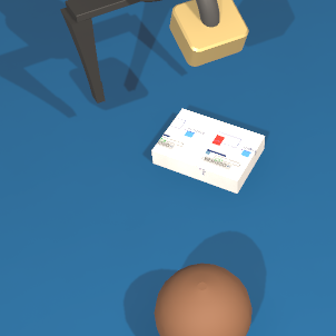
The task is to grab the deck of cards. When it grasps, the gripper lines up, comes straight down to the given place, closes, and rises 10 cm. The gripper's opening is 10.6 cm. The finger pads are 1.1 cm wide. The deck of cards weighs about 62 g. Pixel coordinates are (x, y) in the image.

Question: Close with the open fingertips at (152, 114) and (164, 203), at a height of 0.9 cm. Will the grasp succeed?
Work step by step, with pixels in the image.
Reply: Way in: clear.
The fingers overlap it by 0.8 cm from their tips.
They meet a corner or a slope.
That's too steep for friction to hold.
Answer: No
